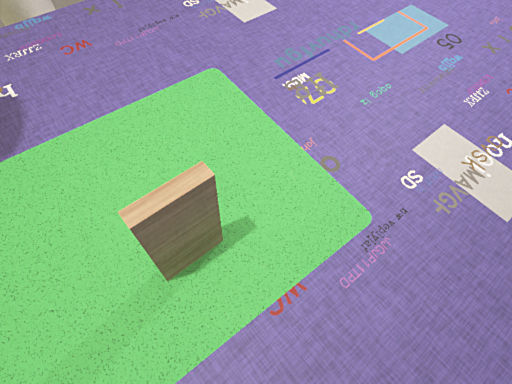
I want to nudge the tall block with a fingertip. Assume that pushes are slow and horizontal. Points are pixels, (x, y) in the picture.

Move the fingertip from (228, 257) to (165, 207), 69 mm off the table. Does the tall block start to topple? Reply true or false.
true
